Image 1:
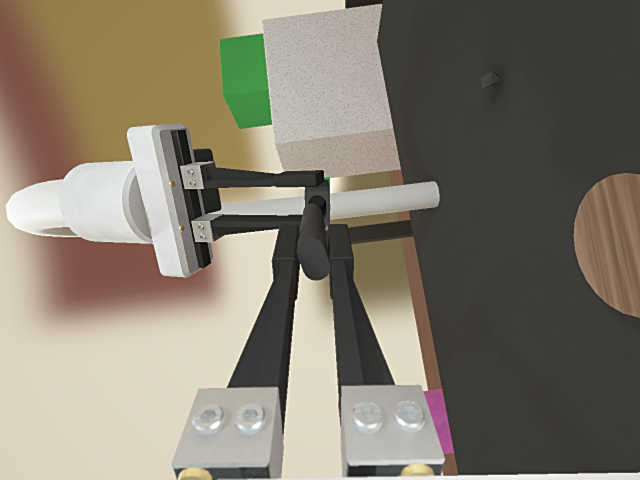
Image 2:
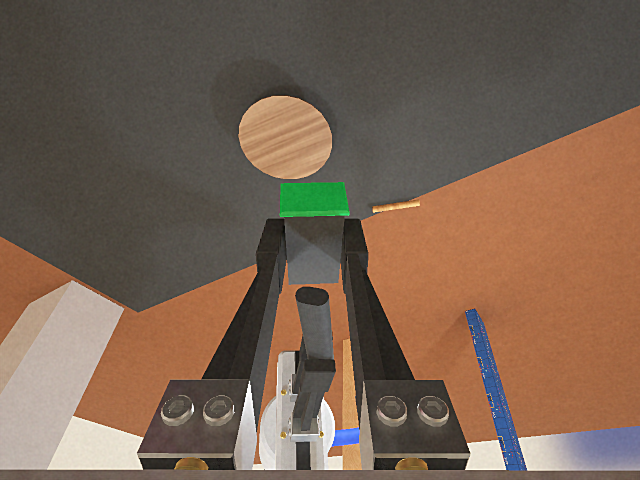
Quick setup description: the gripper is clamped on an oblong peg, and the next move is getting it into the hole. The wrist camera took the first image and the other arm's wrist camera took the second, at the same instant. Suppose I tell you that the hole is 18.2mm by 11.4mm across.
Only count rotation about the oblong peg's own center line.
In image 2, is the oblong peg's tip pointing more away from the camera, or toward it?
Toward

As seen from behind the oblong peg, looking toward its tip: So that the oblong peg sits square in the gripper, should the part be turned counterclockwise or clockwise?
Clockwise

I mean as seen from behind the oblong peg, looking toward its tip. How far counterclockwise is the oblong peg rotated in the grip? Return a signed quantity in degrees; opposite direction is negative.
18

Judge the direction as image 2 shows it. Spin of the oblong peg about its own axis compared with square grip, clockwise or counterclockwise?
Clockwise

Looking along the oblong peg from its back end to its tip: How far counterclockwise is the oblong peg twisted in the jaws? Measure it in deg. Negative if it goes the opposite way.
18
